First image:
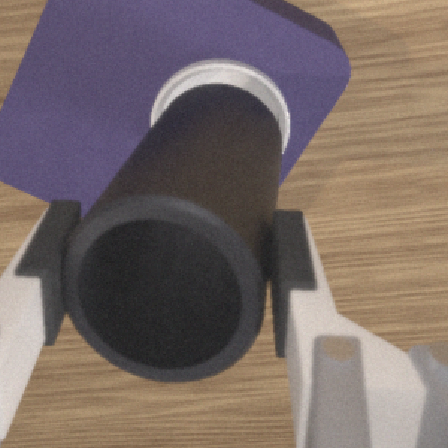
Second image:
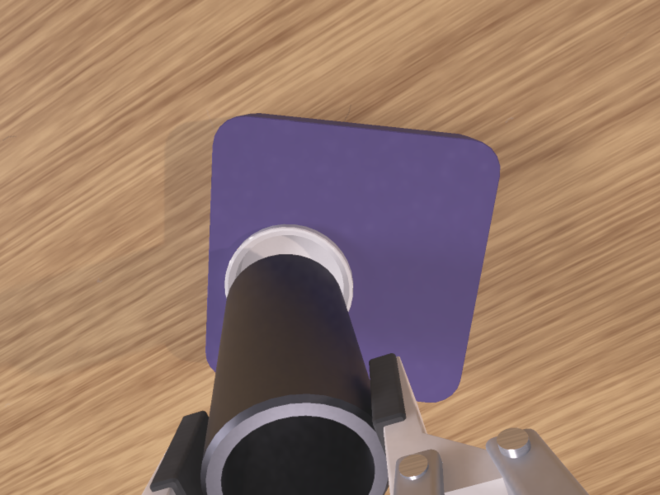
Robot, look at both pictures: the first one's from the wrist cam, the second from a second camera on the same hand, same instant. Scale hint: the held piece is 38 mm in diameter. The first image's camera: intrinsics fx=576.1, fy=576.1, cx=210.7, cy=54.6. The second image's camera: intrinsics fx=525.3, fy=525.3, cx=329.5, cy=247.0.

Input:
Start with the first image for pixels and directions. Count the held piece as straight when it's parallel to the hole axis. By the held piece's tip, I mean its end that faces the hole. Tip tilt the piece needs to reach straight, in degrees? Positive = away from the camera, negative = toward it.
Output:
-7°

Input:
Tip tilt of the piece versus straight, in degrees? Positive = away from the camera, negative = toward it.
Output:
+7°

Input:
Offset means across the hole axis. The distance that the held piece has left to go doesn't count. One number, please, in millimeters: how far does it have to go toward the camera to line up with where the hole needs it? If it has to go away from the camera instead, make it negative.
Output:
-1.6 mm

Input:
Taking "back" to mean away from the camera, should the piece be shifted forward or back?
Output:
back
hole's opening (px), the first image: (219, 128)
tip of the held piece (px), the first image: (218, 144)
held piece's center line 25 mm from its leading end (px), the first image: (204, 180)
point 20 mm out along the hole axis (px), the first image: (218, 161)
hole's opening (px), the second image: (288, 289)
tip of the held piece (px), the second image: (285, 308)
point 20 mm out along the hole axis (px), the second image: (280, 313)
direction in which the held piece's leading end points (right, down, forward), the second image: [-0.12, -0.35, 0.93]
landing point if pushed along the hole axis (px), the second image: (290, 293)
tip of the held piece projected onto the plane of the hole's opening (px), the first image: (219, 124)
